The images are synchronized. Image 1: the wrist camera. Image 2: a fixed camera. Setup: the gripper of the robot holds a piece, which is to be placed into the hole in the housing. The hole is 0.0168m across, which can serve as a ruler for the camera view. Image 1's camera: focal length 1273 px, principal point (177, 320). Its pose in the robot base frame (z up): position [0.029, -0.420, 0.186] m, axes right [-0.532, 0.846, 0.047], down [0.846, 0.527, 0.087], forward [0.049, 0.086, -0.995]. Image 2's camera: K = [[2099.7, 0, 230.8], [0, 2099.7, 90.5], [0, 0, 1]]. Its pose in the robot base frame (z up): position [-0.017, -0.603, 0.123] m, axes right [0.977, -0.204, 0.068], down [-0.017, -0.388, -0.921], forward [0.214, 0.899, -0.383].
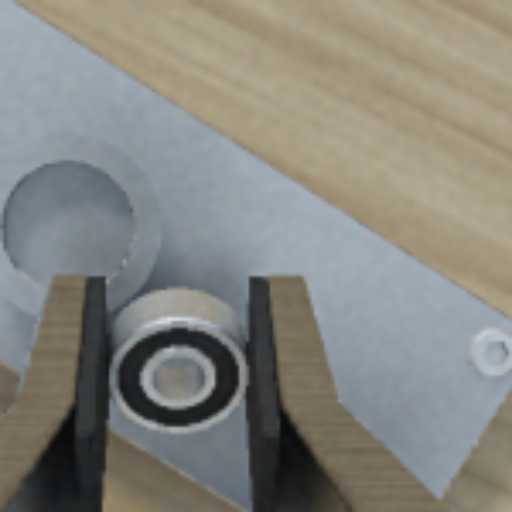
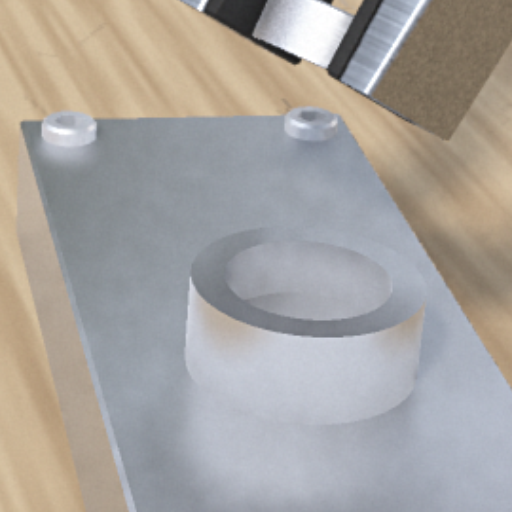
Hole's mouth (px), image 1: (68, 228)
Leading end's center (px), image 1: (176, 347)
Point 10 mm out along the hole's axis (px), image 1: (64, 229)
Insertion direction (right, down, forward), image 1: [-0.05, -0.09, 1.00]
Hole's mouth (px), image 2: (308, 279)
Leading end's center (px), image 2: (321, 66)
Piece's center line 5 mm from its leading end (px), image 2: (341, 23)
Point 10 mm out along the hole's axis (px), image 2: (317, 188)
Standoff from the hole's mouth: 15 mm
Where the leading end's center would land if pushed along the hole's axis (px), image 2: (309, 198)
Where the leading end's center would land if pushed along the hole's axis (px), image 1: (171, 334)
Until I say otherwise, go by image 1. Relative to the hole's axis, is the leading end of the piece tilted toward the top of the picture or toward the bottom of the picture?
Up
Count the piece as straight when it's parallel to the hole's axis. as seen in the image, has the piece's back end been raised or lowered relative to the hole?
it's been lowered.
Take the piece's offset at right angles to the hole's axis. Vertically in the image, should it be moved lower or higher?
Higher
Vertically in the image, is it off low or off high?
Low
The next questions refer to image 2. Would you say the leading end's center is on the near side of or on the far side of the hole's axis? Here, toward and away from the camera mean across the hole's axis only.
Far side
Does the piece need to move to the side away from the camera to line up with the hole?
No
